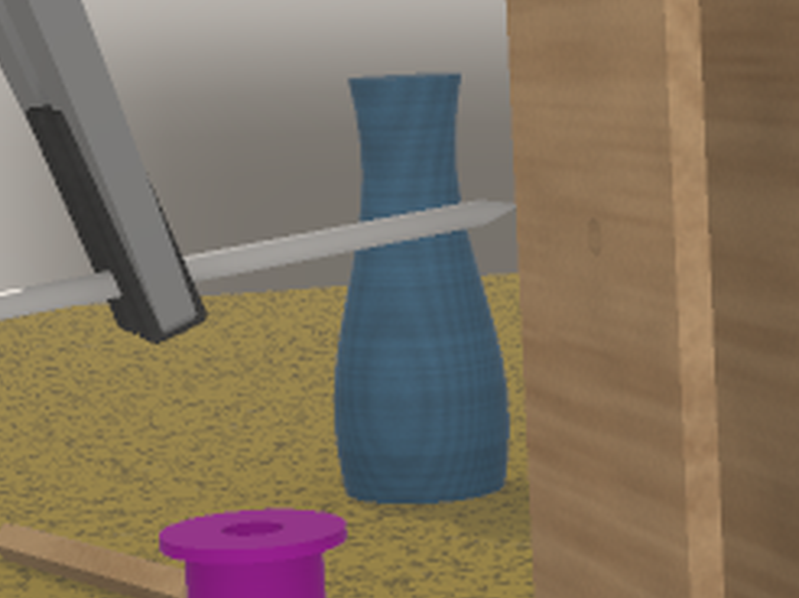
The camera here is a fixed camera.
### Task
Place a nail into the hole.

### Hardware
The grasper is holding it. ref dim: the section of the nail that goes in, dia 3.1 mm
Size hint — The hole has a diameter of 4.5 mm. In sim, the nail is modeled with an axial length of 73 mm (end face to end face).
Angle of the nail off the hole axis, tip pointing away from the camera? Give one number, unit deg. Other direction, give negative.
4
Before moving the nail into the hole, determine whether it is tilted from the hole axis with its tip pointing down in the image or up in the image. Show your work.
Tip at [515, 205]
50 mm back along its center line: [128, 281]
If it were straight, that would be at [114, 238]
The difference has a component of 43.2 px down in the image
At about 8.73 px/mm, that's 43.2 / 8.73 = 4.9 mm
Its tail end leans asin(4.9 / 50) = 6° that way, so its tip points up in the image
Answer: Up
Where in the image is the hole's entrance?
[594, 236]
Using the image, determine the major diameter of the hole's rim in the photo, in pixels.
37
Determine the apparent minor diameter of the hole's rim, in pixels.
15
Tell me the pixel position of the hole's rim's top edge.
[593, 218]
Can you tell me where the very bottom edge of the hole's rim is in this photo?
[596, 255]
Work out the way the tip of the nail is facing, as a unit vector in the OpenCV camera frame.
[0.90, -0.16, 0.42]
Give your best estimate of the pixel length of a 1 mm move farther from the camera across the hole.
3.3
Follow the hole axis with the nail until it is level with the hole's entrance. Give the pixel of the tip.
[586, 200]
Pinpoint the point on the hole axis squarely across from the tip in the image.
[523, 243]
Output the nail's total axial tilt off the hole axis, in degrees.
7
